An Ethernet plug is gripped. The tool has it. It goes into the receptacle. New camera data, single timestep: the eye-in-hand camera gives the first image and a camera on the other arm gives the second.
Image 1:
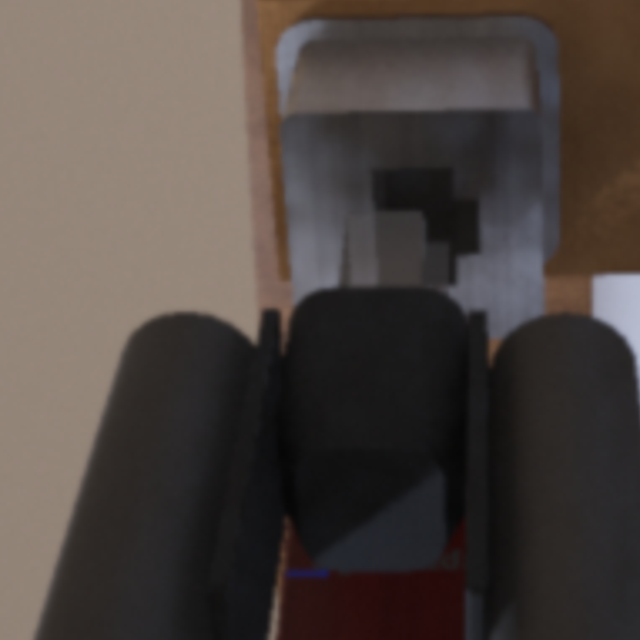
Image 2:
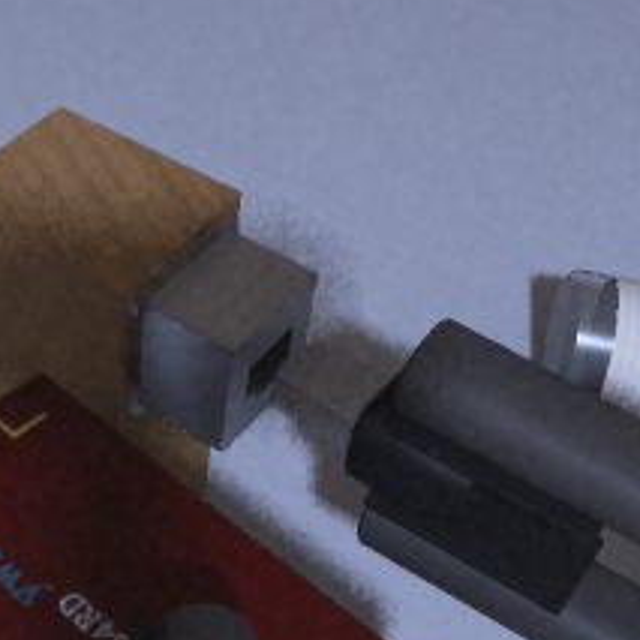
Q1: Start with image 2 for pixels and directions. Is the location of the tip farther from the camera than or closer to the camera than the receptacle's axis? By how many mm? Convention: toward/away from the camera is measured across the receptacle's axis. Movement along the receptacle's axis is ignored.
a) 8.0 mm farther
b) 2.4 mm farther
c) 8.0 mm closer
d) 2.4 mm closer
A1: d
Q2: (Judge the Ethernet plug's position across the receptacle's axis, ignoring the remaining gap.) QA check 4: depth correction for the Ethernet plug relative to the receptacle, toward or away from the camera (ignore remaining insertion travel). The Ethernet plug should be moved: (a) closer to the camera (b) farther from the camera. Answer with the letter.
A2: b
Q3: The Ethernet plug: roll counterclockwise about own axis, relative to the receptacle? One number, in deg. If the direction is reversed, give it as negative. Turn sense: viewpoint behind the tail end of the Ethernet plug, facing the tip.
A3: -1
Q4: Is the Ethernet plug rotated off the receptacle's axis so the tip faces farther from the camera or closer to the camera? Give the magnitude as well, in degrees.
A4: Farther, 1°
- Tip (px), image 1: [387, 265]
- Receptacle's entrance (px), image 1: [414, 228]
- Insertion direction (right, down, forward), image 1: [-0.02, -0.38, 0.93]
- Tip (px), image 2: [293, 369]
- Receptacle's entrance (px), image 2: [269, 362]
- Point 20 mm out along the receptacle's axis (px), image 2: [379, 423]
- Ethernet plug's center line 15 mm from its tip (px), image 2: [375, 418]
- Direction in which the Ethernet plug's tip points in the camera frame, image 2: [-0.75, -0.48, 0.45]
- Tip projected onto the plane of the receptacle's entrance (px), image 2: [267, 355]
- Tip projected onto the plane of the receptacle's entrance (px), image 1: [389, 239]
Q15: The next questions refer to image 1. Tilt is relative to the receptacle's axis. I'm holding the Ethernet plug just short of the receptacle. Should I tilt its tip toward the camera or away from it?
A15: Away from the camera.
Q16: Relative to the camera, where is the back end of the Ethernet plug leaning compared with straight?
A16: Away from the camera
